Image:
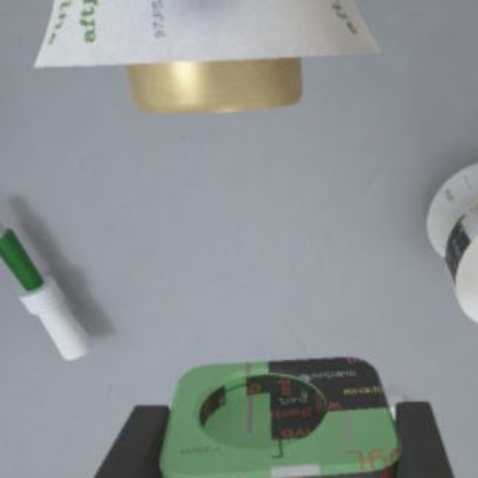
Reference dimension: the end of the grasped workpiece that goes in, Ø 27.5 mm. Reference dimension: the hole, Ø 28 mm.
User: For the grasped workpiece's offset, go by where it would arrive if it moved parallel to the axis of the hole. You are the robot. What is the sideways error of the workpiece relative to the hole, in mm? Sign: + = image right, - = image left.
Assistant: -4 mm
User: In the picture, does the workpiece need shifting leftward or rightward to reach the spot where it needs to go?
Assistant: It needs shifting rightward.
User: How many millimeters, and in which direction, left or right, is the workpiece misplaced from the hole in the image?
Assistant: 4 mm, left
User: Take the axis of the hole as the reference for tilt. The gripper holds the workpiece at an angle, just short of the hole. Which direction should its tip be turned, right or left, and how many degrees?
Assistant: Left, 2 degrees
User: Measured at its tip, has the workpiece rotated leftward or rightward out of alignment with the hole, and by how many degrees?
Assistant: Rightward, 2°
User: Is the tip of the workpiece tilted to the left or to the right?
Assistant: The tip is tilted to the right.
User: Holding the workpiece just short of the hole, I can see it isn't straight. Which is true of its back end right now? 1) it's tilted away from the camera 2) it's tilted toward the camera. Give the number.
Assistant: 1
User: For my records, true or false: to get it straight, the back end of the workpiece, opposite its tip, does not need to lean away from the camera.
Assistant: True
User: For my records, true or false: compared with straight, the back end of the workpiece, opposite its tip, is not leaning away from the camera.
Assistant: False
